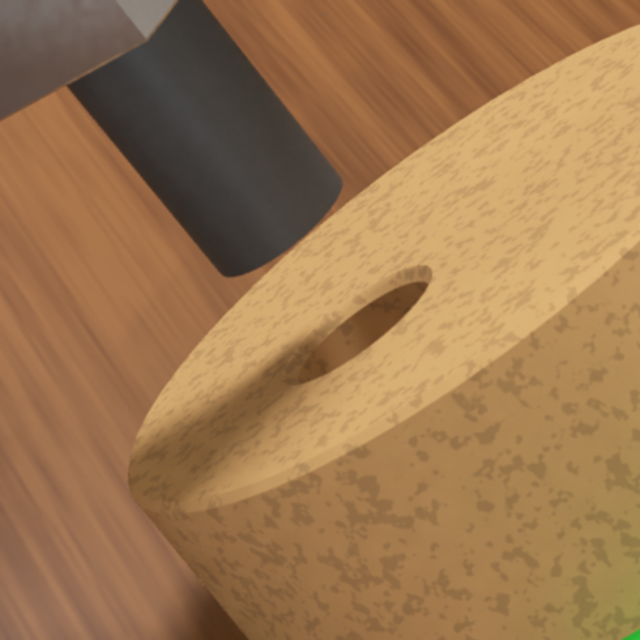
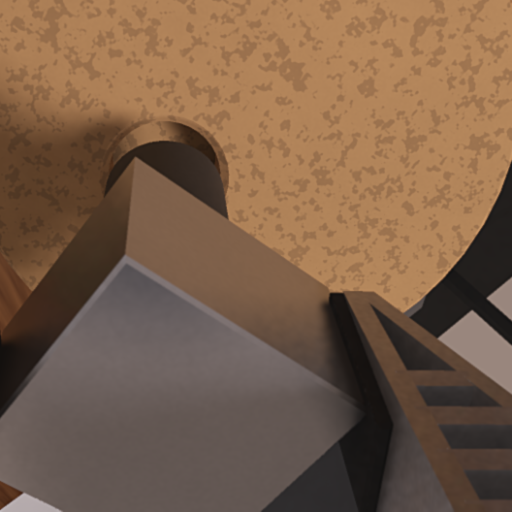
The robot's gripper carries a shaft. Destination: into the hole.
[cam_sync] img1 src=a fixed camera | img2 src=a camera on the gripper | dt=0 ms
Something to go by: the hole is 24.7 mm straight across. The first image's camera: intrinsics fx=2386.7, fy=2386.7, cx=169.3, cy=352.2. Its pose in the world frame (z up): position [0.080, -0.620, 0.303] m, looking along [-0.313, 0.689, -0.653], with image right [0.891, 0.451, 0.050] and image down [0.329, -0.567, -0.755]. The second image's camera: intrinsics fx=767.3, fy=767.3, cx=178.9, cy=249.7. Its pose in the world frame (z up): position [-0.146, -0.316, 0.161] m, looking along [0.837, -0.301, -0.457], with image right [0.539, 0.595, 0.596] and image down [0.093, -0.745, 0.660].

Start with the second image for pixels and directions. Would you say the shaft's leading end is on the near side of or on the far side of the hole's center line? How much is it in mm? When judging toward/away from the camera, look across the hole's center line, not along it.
near side, 2.2 mm

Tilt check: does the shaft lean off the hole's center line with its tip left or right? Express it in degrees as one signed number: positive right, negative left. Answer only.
1

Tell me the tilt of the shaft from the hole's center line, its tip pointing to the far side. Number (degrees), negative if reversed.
-5

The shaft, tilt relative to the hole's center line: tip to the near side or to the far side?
near side
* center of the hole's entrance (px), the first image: (356, 324)
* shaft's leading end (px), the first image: (280, 225)
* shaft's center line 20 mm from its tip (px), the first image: (199, 124)
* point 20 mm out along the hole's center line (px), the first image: (277, 222)
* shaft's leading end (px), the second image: (164, 197)
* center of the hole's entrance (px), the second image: (164, 178)
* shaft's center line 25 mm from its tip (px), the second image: (164, 259)
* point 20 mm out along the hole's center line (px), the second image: (165, 210)
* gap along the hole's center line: 18.8 mm
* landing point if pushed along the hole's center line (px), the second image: (164, 168)
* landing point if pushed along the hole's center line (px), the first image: (354, 321)
